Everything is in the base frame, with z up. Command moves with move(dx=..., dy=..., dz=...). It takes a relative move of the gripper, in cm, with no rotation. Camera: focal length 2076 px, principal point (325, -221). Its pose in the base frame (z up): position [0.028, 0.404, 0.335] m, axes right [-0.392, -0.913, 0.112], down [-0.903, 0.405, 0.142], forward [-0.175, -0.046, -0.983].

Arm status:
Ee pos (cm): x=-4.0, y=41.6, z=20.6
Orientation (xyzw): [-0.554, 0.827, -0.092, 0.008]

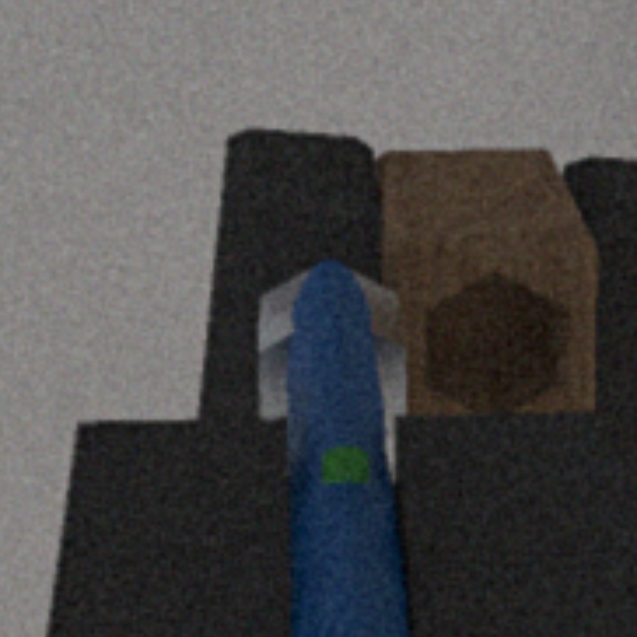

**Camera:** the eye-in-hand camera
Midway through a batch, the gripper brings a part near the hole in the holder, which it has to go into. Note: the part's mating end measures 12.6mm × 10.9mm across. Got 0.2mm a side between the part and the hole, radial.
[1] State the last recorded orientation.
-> [-0.554, 0.827, -0.092, 0.008]
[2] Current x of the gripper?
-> -4.0 cm
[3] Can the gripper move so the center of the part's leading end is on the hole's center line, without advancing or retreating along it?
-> move(dx=-0.7, dy=-1.2, dz=0.1)
